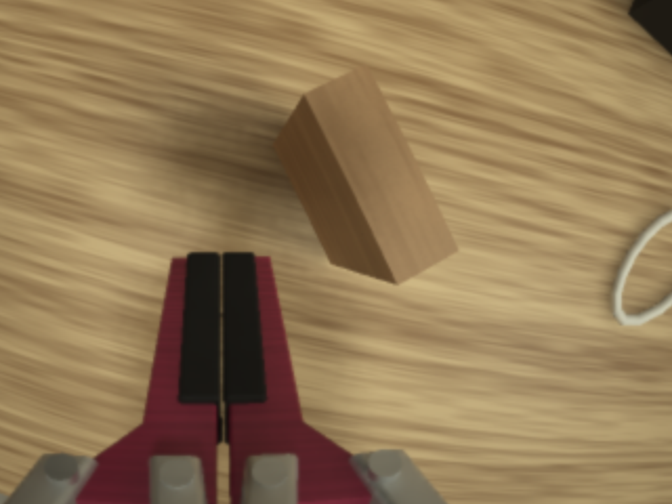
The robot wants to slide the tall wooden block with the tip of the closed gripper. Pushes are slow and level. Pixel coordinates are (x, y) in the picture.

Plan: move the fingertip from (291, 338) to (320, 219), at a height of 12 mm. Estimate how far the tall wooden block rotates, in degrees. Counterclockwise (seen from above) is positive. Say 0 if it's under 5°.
23
